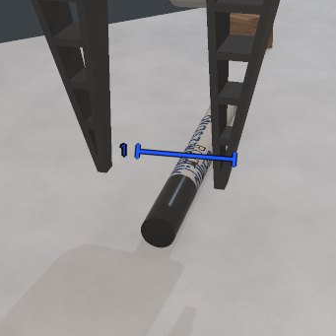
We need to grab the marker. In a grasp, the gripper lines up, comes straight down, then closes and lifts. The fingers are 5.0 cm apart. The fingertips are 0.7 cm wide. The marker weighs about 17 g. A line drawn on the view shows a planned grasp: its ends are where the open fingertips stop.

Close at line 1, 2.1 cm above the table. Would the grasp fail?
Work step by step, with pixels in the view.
Open fingertips: (137, 151) and (234, 159)
Way in: clear.
Between the pads: nothing. They close 0.5 cm short of it.
Answer: Yes
